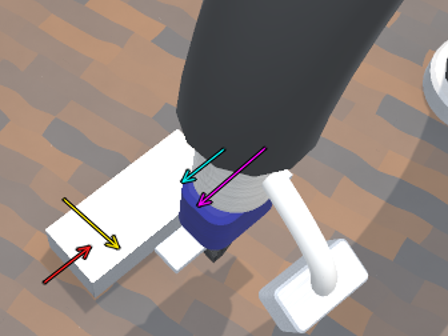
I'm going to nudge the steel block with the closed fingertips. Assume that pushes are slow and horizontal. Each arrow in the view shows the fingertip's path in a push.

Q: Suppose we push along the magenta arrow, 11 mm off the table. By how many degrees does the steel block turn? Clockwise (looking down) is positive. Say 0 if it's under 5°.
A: 9
